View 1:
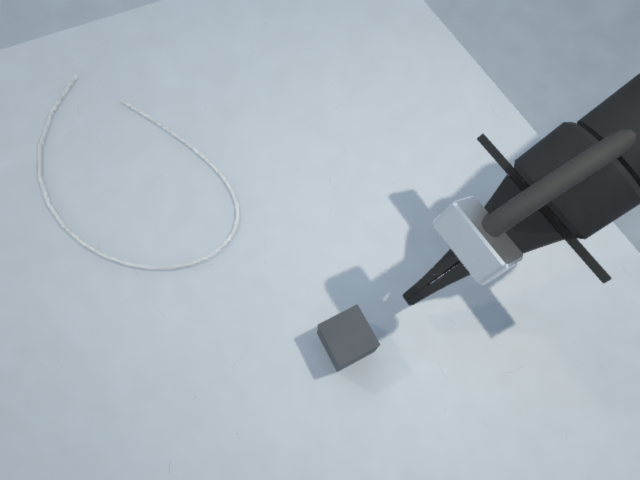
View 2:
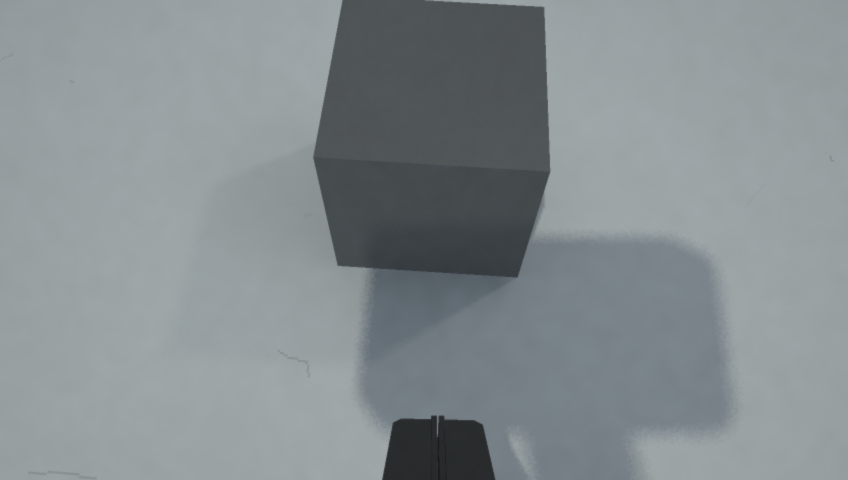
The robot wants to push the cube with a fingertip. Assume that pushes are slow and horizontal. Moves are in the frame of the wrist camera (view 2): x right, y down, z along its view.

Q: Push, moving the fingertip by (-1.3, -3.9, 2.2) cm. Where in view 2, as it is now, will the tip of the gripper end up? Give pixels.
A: (357, 158)

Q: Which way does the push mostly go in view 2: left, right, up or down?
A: up

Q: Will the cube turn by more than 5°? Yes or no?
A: Yes
